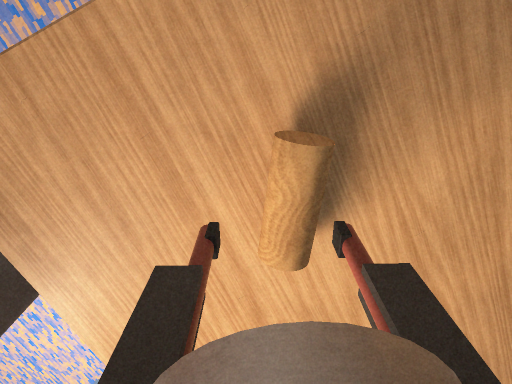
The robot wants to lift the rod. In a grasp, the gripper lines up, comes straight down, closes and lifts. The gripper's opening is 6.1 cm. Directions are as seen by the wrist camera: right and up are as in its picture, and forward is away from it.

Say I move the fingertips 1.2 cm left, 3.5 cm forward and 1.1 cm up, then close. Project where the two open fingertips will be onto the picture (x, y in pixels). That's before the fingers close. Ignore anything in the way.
(207, 208) and (300, 207)

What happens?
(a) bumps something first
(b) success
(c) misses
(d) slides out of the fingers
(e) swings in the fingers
a
